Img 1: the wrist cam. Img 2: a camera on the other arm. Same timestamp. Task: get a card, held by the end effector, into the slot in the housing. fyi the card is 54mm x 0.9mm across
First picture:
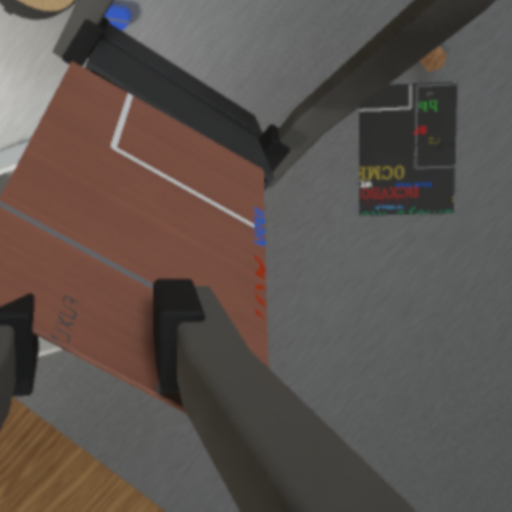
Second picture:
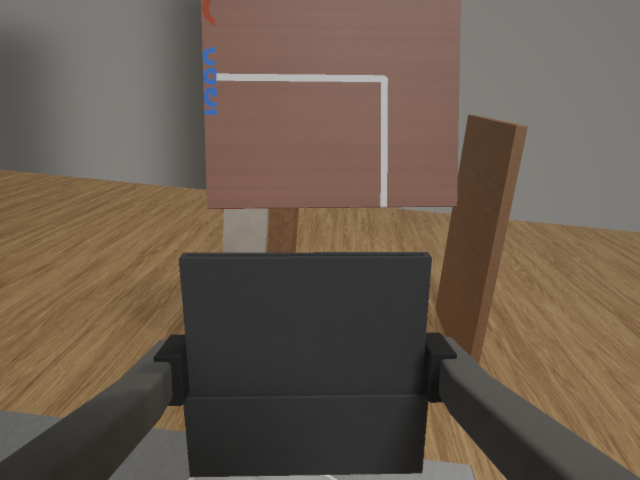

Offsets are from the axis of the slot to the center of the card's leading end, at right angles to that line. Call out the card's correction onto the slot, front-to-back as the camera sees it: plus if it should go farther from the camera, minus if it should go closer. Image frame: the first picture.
+6.5 mm

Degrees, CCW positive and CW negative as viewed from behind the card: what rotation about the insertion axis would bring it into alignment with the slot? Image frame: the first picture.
-3°

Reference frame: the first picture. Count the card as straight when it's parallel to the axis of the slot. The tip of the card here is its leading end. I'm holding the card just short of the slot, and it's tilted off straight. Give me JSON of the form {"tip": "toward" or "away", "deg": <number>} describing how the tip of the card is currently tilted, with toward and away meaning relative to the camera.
{"tip": "toward", "deg": 10}

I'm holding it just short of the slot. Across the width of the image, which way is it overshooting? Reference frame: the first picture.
To the left.

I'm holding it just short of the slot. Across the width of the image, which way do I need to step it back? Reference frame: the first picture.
To the right.

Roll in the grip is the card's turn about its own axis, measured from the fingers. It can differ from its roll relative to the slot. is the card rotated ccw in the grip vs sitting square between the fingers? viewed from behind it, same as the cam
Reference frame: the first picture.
no

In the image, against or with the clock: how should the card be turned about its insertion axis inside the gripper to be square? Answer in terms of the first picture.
against the clock

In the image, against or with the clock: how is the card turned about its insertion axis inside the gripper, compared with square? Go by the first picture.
with the clock

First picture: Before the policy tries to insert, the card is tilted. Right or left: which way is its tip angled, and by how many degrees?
Right, 7 degrees
